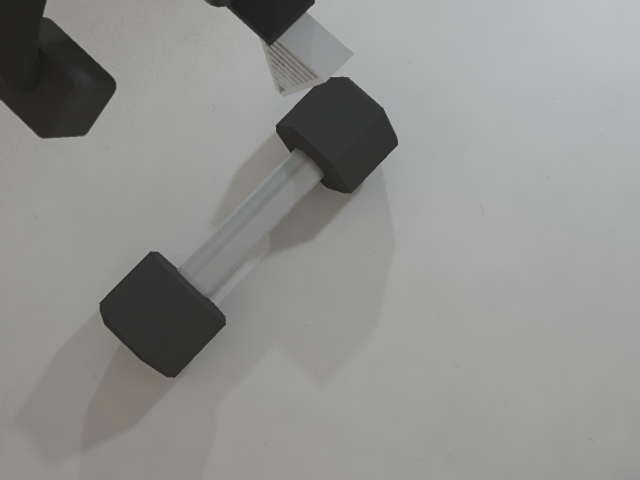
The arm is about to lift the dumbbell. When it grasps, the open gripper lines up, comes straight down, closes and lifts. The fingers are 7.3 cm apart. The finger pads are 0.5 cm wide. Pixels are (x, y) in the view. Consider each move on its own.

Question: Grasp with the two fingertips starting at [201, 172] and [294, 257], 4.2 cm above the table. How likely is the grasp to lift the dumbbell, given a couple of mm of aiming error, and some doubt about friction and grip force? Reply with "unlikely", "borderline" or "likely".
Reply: unlikely

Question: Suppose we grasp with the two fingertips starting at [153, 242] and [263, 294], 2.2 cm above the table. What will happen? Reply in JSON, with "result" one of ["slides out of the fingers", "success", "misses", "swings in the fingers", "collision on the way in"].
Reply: {"result": "swings in the fingers"}

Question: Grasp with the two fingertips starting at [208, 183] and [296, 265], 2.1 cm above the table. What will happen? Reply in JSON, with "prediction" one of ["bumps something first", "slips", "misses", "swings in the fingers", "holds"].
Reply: {"prediction": "holds"}
